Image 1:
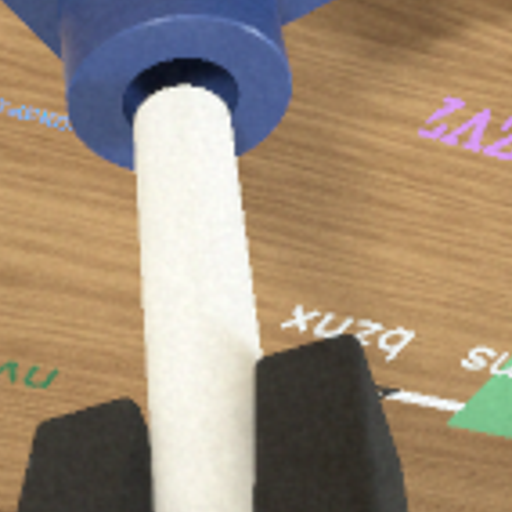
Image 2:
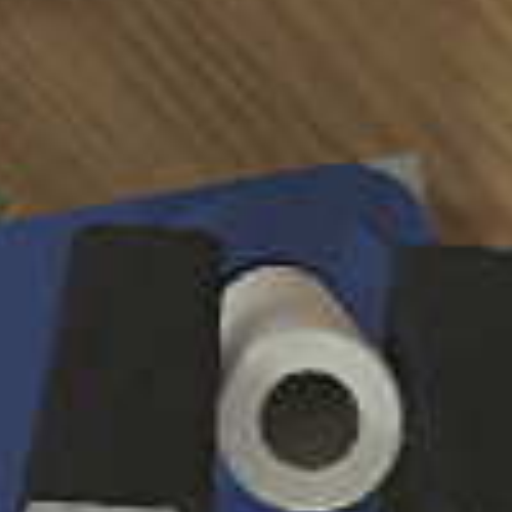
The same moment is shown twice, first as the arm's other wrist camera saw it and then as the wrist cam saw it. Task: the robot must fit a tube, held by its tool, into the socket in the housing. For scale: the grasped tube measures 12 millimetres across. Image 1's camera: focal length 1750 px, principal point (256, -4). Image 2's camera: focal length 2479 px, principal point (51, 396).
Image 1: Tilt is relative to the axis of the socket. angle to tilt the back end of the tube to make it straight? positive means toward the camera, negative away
-10°

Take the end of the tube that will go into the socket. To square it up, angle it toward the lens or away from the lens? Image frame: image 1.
Toward the lens

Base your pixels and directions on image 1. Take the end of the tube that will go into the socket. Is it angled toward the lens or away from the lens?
Away from the lens

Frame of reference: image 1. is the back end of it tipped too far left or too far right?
left

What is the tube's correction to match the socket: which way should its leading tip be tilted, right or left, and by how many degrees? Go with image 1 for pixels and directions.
Left, 2 degrees
